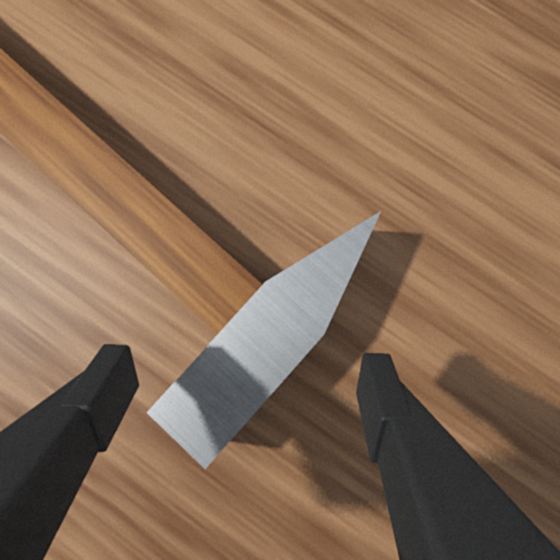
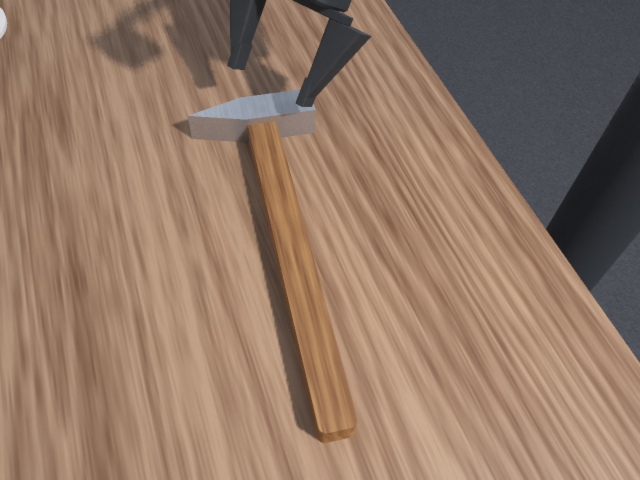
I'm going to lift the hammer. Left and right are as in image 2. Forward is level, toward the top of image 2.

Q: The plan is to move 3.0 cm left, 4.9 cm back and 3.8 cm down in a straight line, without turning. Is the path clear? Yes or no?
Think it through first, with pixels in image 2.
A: Path of the gripper's tip: (268, 86) to (230, 163)
Height above the table: 4.4 cm to 0.7 cm
After 3.1 cm, a finger hits the hammer at (224, 103).
Answer: No
